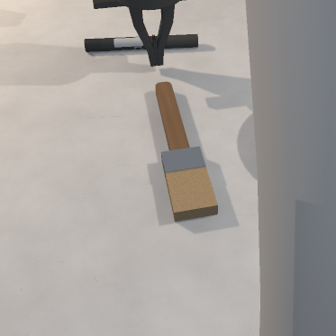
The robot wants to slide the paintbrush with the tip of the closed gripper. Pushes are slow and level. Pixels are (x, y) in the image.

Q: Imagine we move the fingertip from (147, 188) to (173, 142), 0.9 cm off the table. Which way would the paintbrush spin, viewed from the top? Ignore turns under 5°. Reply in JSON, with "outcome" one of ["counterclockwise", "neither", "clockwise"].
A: {"outcome": "neither"}
